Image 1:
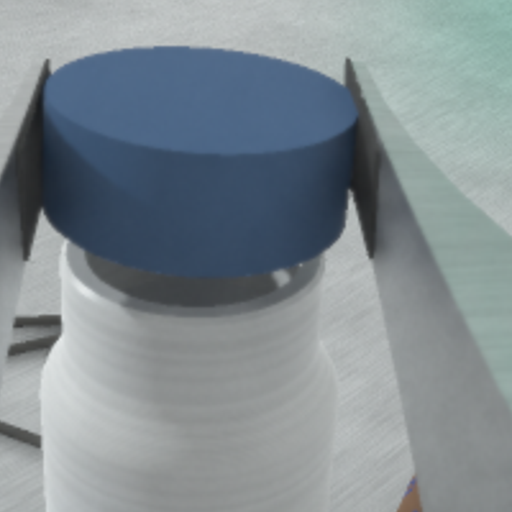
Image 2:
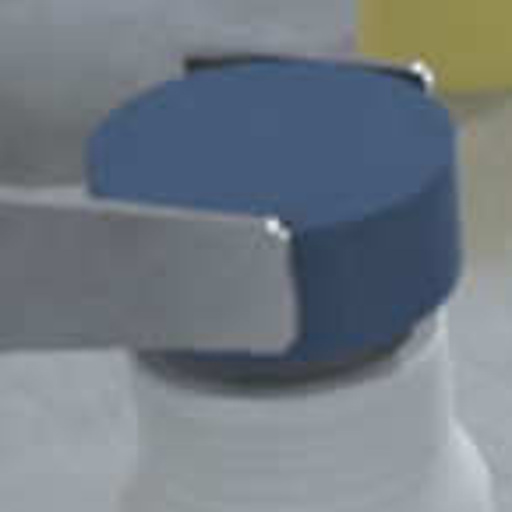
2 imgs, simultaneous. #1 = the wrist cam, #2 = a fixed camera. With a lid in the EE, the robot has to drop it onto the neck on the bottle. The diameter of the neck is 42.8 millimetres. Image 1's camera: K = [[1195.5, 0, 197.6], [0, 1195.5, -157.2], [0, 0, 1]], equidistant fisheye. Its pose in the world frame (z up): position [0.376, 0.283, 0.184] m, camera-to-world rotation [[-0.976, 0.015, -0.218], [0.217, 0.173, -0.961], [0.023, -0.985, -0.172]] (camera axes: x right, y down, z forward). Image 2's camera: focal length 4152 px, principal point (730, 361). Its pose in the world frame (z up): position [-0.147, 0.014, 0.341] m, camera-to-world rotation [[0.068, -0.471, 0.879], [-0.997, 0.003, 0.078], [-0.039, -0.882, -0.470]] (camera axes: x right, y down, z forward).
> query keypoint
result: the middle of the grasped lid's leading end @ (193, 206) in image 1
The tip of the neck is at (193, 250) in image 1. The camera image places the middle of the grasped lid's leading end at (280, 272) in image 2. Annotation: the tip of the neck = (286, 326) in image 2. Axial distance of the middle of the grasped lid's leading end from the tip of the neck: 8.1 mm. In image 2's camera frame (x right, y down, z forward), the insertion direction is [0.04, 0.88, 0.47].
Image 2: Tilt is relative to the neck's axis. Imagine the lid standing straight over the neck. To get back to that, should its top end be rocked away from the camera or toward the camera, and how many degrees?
Away from the camera, 3 degrees.

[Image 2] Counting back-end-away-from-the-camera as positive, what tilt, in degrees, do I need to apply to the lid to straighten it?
3 degrees
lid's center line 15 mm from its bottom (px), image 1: (200, 119)
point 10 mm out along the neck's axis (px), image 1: (194, 196)
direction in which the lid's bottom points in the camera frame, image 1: [-0.07, 0.99, 0.13]
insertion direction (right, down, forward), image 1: [-0.02, 0.98, 0.17]
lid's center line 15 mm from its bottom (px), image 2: (272, 173)
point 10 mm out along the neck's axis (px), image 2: (279, 259)
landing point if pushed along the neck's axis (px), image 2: (285, 325)
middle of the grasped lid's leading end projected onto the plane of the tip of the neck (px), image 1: (192, 250)

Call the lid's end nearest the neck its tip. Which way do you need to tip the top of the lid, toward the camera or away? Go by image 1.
toward

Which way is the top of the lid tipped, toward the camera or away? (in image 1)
away
